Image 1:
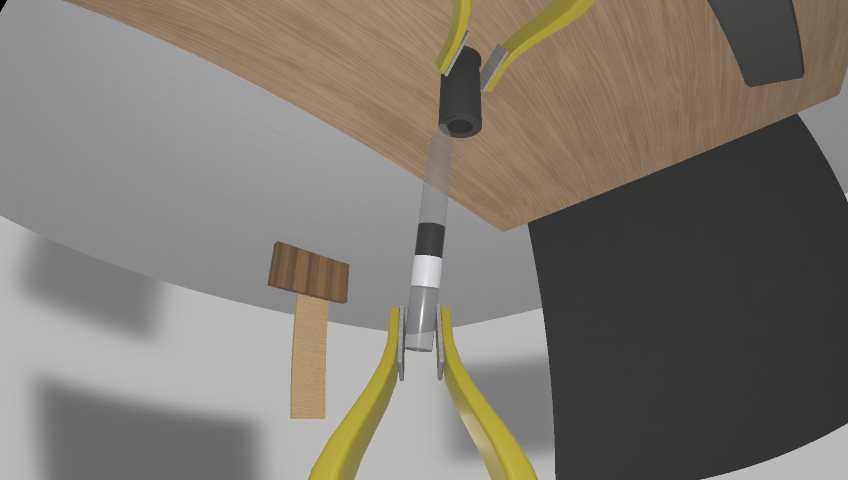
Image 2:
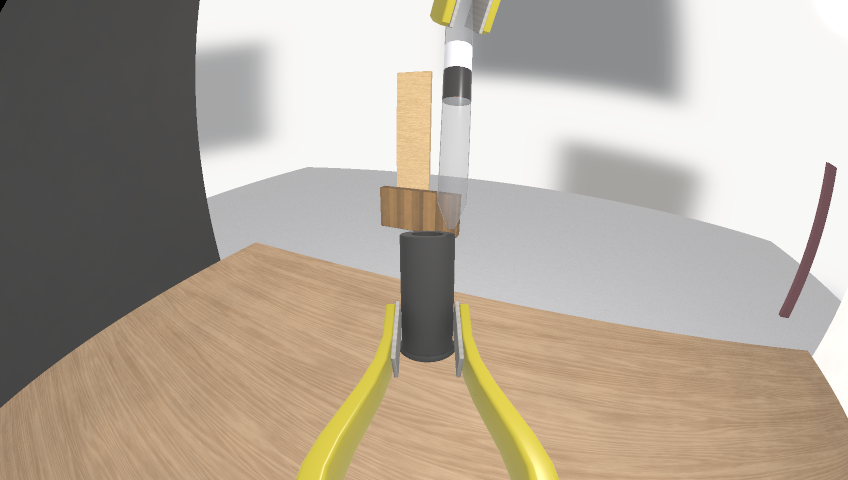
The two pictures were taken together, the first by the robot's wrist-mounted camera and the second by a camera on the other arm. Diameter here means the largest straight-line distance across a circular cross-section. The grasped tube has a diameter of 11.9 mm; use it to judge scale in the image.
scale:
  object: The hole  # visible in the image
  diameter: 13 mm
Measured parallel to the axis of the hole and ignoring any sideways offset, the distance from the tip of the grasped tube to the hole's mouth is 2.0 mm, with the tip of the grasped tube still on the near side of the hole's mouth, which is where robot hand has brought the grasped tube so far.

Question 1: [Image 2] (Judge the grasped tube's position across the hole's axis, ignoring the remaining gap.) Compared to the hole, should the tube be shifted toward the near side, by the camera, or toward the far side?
Toward the near side, 1.3 mm.
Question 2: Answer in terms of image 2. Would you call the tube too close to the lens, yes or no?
No
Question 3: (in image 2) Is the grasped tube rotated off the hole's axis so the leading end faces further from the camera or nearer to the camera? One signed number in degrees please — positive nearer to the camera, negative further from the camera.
+2
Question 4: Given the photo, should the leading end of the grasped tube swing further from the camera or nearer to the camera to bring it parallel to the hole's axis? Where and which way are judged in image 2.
Further
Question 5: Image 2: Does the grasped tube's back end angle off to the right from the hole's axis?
Yes
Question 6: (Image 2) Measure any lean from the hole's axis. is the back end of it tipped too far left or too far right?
right
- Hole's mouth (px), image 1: [460, 126]
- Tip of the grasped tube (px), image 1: [443, 125]
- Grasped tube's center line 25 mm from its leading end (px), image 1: [438, 169]
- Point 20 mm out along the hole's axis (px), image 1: [459, 160]
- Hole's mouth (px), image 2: [427, 233]
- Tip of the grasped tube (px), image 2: [450, 228]
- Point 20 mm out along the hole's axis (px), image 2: [427, 184]
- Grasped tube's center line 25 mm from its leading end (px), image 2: [453, 167]
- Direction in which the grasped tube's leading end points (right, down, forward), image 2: [-0.05, 0.99, 0.16]
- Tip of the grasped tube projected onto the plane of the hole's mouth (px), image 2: [450, 233]
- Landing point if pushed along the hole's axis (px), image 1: [443, 122]
